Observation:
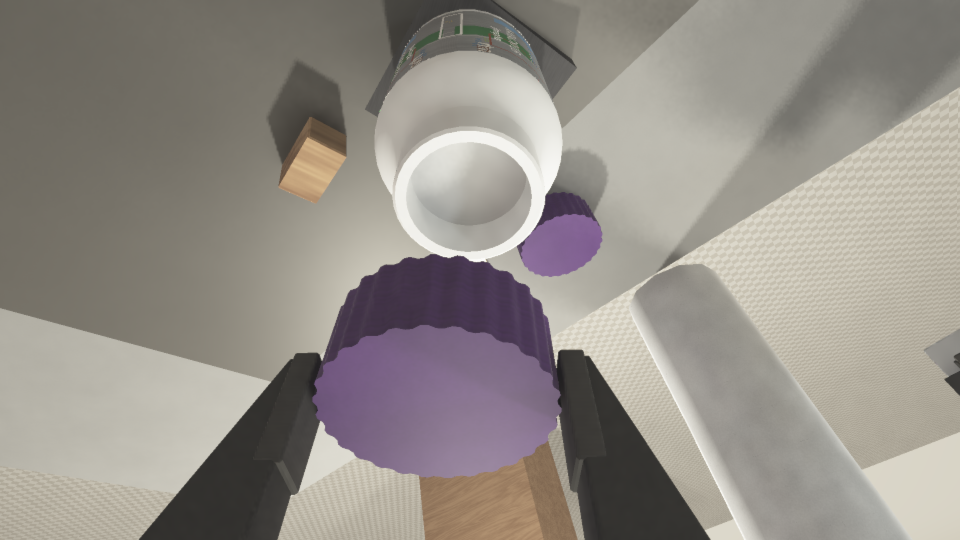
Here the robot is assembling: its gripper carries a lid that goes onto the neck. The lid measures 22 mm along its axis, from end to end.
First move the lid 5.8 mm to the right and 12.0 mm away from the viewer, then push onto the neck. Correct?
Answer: Not yet. That move goes the wrong way. Shift the lid 5.8 mm to the right and 12.0 mm toward the viewer. Then slide it straight on.
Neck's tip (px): (469, 201)
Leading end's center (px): (444, 339)
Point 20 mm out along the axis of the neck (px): (469, 239)
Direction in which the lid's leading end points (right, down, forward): [0.00, -0.61, 0.79]
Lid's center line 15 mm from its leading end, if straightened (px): (441, 389)
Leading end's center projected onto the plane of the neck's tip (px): (449, 233)
